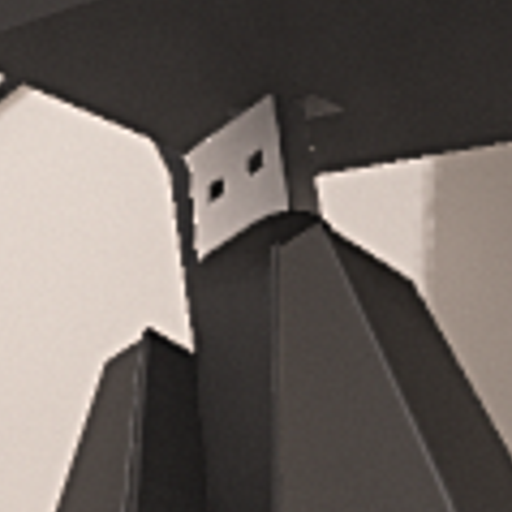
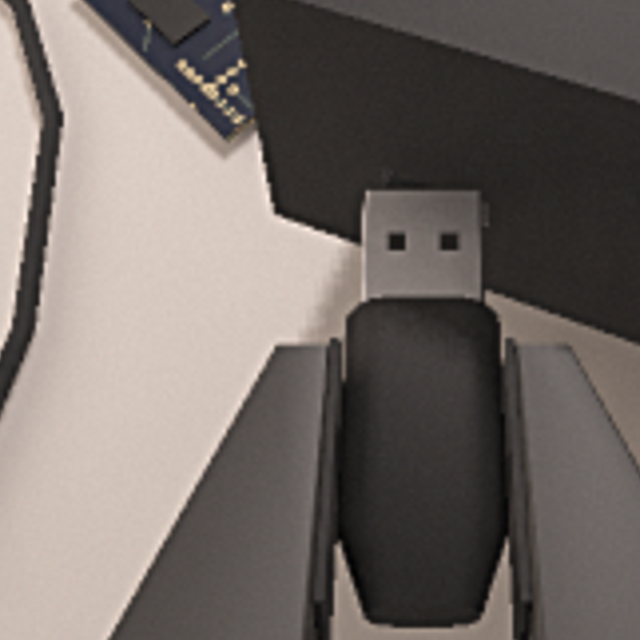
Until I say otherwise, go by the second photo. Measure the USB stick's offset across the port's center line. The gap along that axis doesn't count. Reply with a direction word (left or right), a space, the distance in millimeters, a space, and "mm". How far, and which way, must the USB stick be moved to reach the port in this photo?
right 1.1 mm
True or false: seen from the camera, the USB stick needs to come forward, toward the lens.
False
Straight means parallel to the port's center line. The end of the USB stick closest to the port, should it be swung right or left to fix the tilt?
It should be swung right.
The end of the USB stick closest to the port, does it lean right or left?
It leans left.
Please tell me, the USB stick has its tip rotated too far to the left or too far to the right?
Too far to the left.
